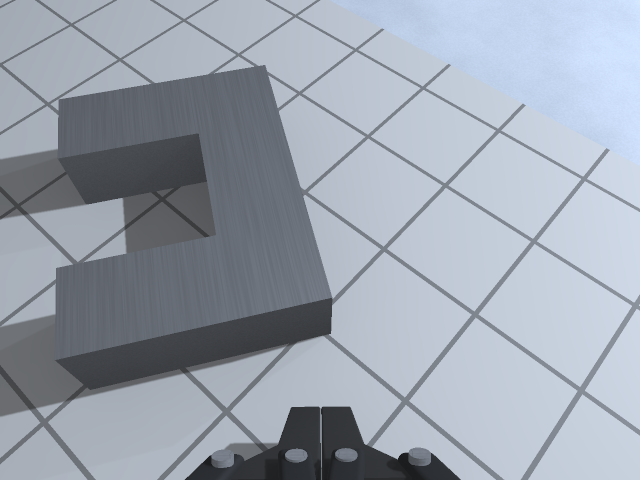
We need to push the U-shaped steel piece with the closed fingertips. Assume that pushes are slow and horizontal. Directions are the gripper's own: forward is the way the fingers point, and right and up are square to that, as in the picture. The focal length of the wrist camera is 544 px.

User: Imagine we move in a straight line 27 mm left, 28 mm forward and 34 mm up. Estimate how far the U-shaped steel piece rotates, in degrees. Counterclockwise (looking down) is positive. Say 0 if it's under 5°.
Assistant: 0
